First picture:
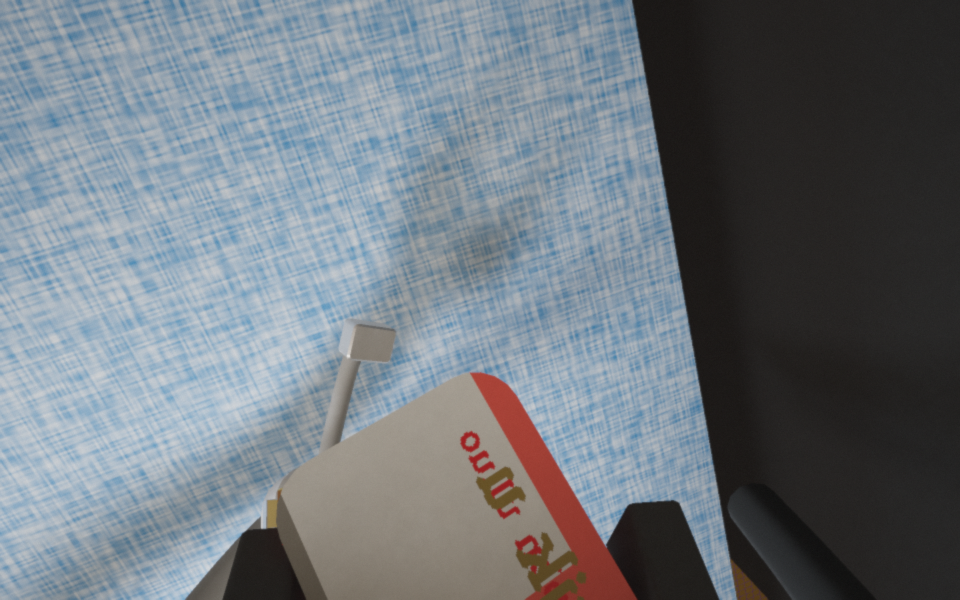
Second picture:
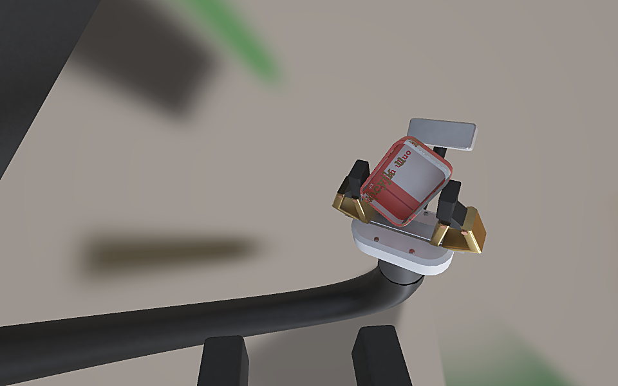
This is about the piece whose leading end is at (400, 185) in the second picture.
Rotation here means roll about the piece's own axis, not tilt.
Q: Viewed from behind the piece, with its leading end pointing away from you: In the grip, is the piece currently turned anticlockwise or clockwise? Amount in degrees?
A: anticlockwise, 27°
